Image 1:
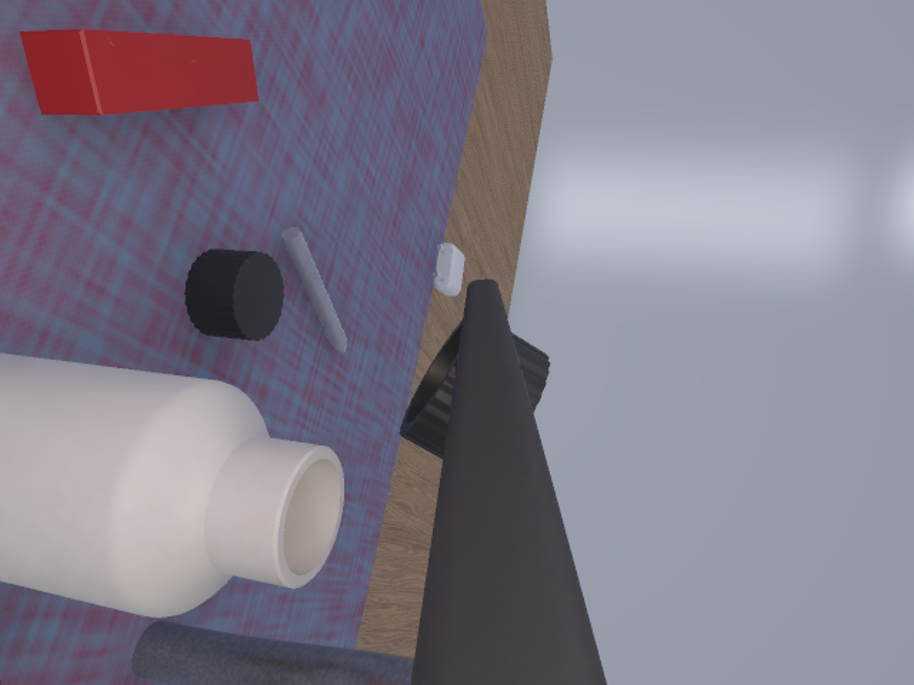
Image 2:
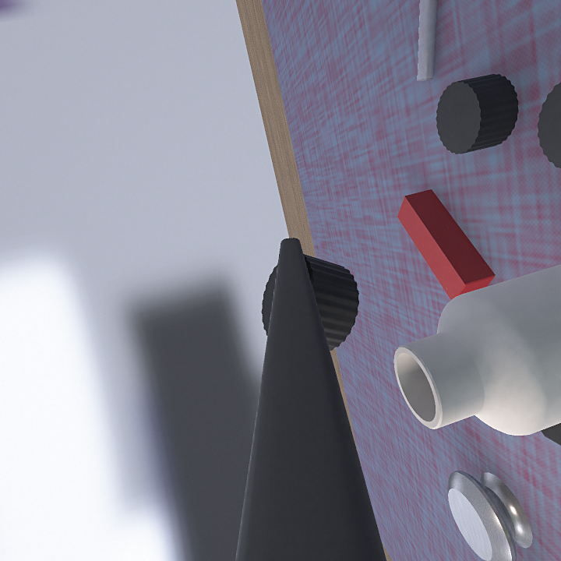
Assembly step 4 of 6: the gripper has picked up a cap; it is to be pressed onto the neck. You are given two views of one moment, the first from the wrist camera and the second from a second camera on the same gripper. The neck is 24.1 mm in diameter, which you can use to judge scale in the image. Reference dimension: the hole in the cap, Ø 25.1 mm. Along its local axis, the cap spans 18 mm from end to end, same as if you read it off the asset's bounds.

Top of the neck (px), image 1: (314, 515)
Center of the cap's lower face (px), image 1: (436, 371)
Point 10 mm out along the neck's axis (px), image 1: (367, 525)
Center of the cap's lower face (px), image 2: (328, 307)
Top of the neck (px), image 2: (414, 386)
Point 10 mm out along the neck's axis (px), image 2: (382, 397)
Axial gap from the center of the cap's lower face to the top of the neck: 10.5 mm
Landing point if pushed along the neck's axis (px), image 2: (355, 299)
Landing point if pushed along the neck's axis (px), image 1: (391, 366)

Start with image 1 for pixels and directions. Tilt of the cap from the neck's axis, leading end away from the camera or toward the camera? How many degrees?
Toward, 28 deg

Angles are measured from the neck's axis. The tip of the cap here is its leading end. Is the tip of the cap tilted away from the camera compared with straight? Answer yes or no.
no

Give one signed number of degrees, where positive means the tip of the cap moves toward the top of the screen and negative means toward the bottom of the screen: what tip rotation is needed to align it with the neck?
-21

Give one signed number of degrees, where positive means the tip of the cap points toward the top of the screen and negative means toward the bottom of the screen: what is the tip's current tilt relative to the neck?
21

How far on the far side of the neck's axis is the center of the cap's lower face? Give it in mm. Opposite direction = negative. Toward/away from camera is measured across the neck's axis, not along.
24.5

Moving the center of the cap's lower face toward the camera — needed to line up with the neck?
Yes

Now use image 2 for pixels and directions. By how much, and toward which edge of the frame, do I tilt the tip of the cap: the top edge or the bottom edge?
20° toward the top edge

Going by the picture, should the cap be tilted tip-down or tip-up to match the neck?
tip-up
